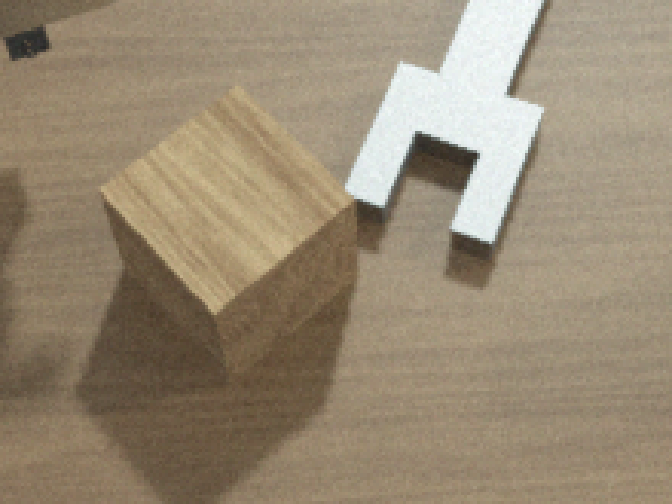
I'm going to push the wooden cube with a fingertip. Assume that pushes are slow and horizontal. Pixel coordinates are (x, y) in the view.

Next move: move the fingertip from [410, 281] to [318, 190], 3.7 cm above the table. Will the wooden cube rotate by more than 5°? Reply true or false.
true
